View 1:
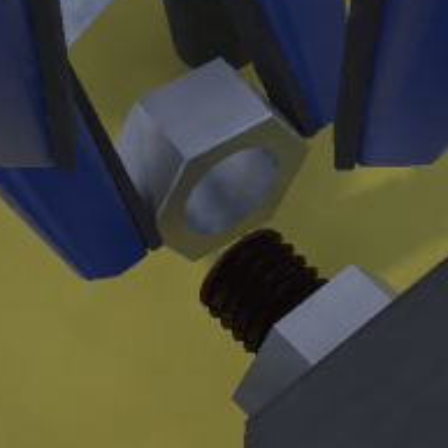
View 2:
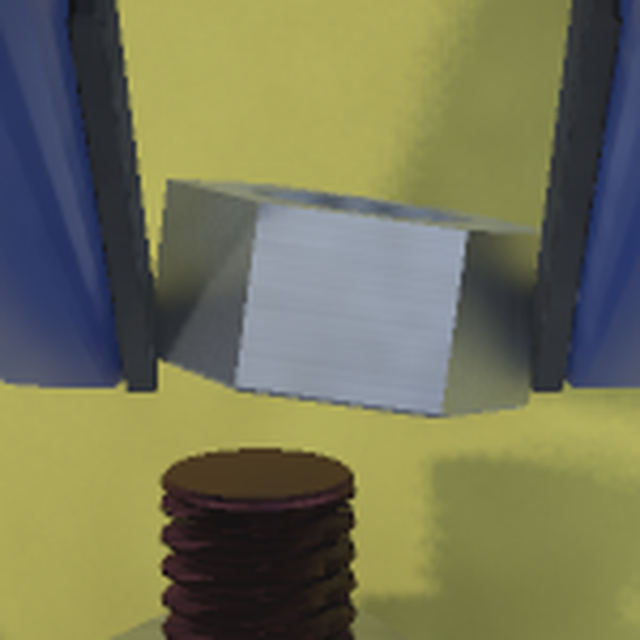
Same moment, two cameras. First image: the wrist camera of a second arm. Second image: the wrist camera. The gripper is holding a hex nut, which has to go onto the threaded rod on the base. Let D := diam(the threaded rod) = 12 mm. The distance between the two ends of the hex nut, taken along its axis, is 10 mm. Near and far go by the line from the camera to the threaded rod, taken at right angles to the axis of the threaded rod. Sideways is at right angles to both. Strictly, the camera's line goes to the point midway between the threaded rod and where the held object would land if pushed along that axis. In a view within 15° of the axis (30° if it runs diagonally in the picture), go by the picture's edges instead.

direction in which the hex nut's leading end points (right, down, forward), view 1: [0.54, 0.65, -0.53]
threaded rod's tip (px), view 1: (236, 265)
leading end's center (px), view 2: (336, 382)
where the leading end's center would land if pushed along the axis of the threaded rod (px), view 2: (336, 486)
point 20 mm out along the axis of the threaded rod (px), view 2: (254, 134)
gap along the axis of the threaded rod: 6 mm
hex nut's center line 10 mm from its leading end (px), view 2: (360, 209)

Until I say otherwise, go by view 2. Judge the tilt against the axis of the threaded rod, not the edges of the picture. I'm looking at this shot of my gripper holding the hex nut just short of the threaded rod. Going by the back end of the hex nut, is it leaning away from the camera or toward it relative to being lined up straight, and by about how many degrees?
Away from the camera, 6°

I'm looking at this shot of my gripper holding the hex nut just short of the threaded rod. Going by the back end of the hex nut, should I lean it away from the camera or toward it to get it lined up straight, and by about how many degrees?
Toward the camera, 6°
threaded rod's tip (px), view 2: (257, 472)
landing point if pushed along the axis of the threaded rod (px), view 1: (269, 227)
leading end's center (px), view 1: (232, 191)

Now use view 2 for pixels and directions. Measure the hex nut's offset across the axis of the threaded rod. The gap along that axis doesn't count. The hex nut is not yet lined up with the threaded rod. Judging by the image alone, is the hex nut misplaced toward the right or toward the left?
Toward the right

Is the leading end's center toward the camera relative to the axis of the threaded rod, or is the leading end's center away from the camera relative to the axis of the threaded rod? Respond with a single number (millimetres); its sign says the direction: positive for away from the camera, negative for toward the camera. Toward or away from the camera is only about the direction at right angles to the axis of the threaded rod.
-3

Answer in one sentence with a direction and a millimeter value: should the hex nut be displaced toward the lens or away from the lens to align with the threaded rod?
It should be displaced 3 mm away from the lens.
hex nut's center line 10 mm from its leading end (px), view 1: (183, 135)
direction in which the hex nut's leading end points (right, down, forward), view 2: [-0.14, 0.98, 0.15]

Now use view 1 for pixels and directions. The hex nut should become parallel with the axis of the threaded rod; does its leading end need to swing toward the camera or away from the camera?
away

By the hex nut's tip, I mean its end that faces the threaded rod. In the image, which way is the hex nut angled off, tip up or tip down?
Tip down

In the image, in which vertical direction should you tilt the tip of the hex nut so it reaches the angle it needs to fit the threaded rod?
Up
